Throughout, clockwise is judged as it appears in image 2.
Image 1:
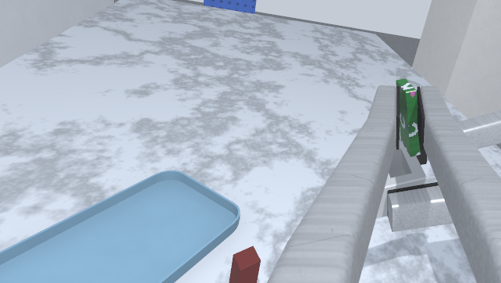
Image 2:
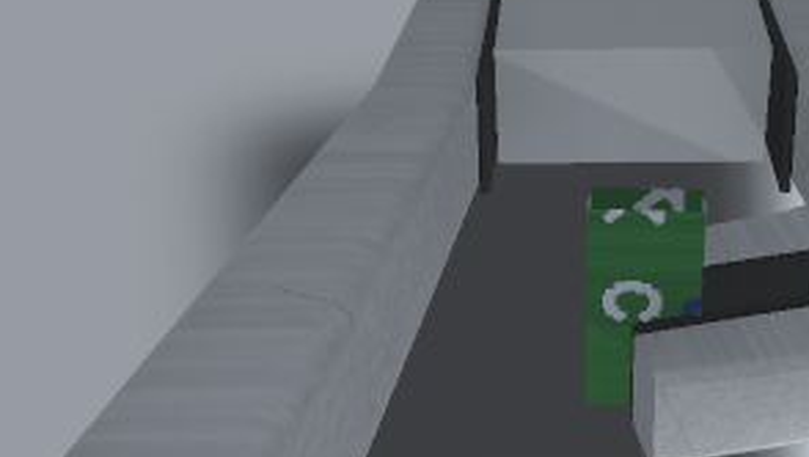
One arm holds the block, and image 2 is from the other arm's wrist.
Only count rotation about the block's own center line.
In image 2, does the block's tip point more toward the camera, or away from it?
Toward

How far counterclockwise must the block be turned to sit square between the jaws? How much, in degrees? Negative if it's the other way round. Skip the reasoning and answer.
17
